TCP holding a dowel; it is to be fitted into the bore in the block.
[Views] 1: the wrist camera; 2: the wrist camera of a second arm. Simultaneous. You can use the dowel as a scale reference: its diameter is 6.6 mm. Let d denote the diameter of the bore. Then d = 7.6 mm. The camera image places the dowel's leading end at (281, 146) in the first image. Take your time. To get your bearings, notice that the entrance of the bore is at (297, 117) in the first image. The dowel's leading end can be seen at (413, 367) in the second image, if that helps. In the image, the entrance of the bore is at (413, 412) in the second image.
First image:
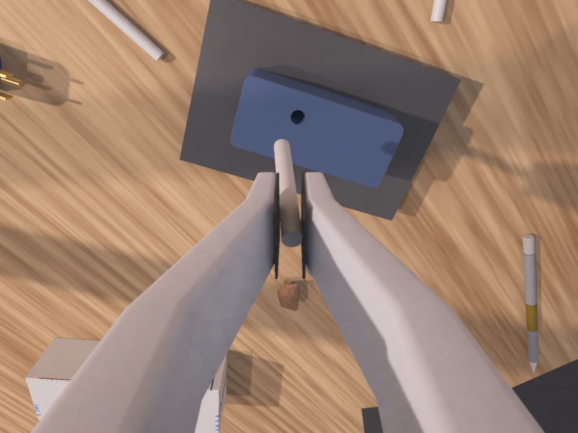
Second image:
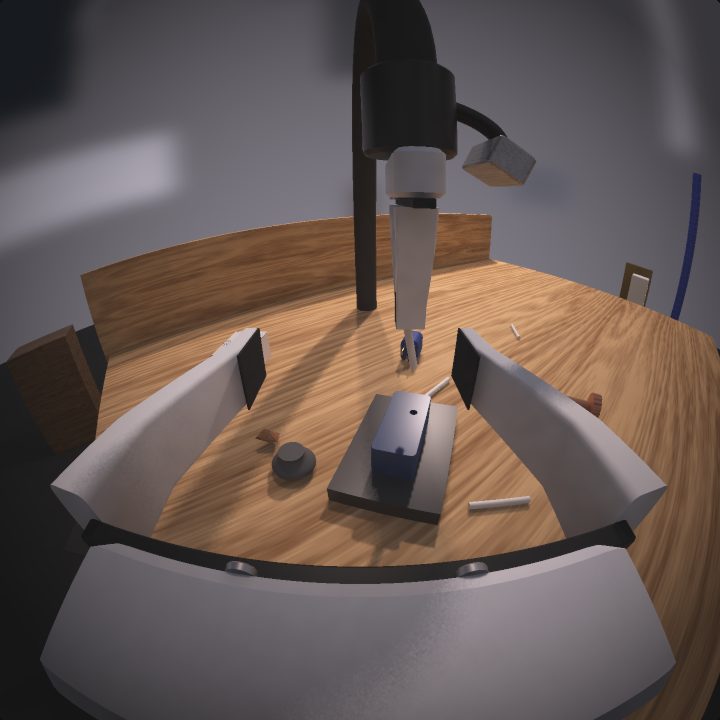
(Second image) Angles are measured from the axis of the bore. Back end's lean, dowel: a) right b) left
b

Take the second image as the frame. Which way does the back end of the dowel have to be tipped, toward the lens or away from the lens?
Away from the lens

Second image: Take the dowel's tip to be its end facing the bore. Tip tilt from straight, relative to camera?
6.1° away from the camera.

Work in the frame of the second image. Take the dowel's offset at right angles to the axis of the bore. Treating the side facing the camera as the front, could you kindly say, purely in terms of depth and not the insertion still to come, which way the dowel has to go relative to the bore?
Toward the front

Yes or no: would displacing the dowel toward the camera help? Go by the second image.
Yes
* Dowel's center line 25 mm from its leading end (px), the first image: (285, 179)
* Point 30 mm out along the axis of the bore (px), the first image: (298, 133)
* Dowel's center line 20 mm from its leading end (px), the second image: (410, 348)
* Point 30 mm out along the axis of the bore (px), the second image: (415, 385)
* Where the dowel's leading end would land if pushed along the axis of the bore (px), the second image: (411, 407)
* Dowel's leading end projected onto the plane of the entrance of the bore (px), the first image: (283, 119)

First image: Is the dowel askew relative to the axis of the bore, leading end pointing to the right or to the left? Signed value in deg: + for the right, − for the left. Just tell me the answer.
-4.3

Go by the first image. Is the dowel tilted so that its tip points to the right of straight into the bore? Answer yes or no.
no
